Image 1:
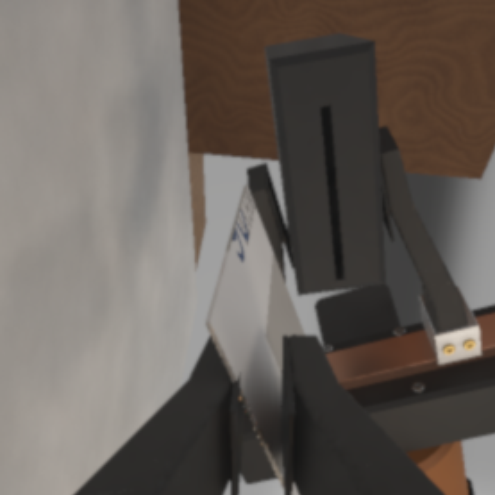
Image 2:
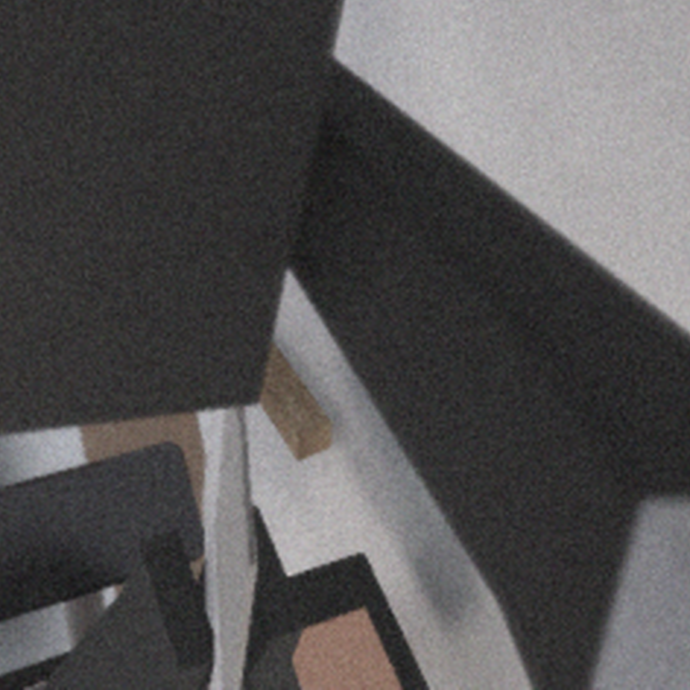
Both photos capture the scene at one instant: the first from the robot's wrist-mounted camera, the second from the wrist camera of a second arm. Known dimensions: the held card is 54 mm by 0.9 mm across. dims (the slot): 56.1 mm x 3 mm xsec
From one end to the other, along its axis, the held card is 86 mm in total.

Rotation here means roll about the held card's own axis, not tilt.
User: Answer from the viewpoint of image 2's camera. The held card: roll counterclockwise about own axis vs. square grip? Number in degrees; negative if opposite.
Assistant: -21
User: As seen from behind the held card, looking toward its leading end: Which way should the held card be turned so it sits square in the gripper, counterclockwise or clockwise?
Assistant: Clockwise
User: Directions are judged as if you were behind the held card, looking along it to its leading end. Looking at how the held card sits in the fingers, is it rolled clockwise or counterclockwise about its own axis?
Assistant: Counterclockwise
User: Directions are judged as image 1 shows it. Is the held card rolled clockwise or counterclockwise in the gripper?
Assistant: Counterclockwise
